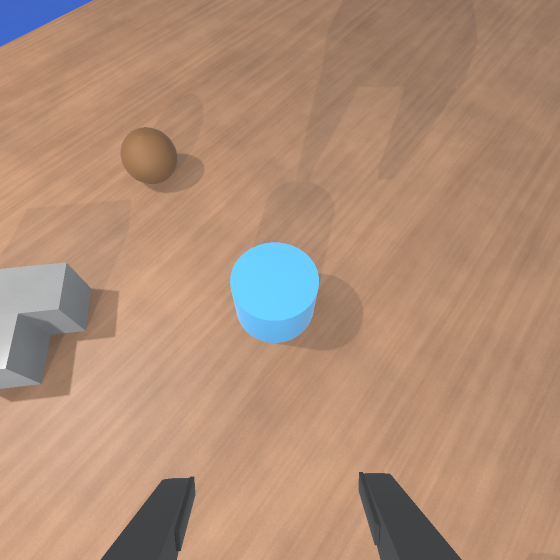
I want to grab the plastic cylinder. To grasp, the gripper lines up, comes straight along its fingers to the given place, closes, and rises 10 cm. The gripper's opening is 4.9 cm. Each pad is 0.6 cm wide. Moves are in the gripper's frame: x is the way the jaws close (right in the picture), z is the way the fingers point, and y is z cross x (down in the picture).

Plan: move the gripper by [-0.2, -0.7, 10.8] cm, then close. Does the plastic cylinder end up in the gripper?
No.

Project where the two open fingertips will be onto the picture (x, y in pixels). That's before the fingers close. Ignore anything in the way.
[229, 335] and [314, 334]

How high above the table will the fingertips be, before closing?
1.6 cm

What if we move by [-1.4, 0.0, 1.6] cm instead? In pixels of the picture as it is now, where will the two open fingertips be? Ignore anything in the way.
[164, 451] and [308, 447]

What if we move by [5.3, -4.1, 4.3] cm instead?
[347, 308] and [471, 306]

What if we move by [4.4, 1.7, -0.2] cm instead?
[343, 534] and [502, 529]
